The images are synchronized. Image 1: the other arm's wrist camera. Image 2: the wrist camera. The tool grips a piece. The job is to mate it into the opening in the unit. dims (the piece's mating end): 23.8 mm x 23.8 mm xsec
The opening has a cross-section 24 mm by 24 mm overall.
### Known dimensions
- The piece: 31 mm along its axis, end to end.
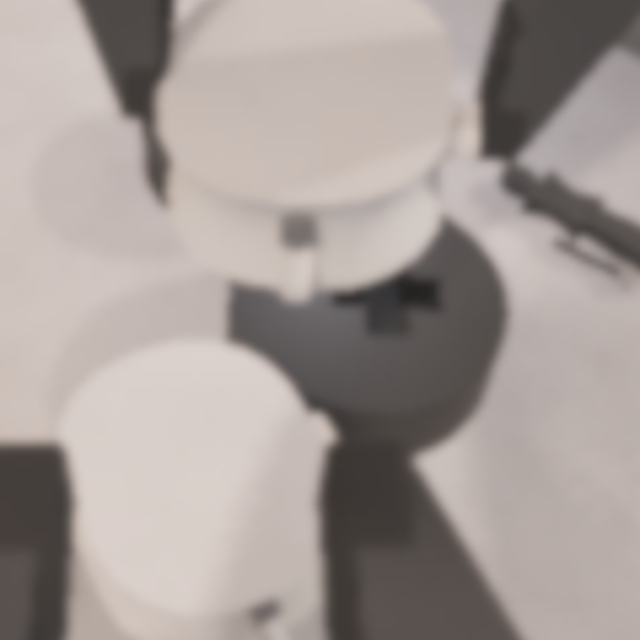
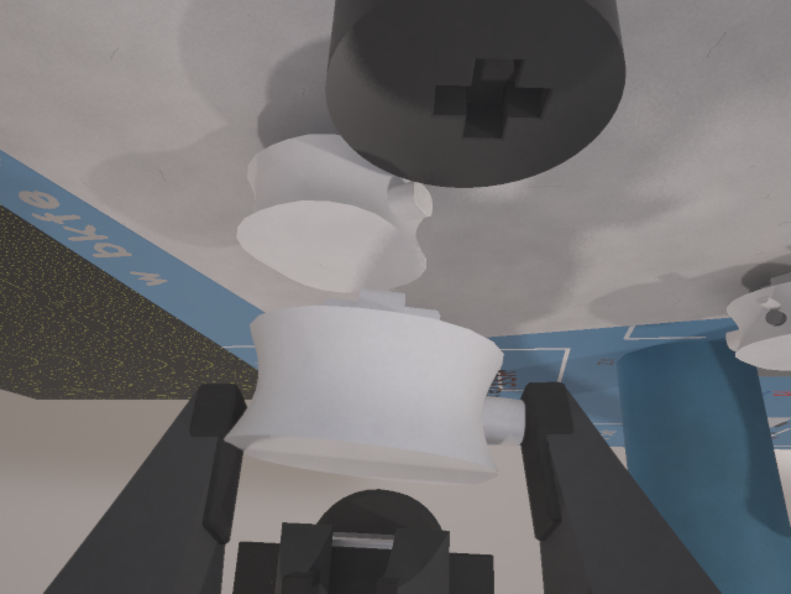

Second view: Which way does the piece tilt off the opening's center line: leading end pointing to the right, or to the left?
Right

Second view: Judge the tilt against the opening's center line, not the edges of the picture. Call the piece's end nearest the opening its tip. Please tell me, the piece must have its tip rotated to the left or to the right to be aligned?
To the left.

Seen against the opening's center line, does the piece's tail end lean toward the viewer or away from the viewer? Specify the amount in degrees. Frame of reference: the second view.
0°

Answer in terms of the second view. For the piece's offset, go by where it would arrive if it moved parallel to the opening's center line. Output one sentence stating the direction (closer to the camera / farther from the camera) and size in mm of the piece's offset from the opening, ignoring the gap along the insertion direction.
The piece is 13.9 mm farther from the camera.

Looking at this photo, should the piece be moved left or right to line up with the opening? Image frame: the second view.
It should be moved right.

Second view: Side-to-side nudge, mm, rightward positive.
22.0 mm

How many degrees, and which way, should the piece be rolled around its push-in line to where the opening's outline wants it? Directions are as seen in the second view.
2° counterclockwise.

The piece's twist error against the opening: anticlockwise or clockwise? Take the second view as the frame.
The twist error is clockwise.
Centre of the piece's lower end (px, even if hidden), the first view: (304, 204)
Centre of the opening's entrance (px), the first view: (386, 291)
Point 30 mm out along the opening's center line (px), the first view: (405, 200)
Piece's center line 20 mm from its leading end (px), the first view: (305, 127)
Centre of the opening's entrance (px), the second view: (489, 103)
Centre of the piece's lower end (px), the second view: (383, 311)
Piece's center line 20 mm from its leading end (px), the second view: (370, 405)
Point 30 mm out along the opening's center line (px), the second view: (493, 225)
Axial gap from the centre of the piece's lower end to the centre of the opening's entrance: 43.1 mm
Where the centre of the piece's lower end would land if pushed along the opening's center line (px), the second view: (392, 144)
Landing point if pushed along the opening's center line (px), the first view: (290, 339)

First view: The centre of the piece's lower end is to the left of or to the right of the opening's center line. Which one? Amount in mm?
19.1 mm left

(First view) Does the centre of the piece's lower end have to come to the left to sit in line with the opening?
No
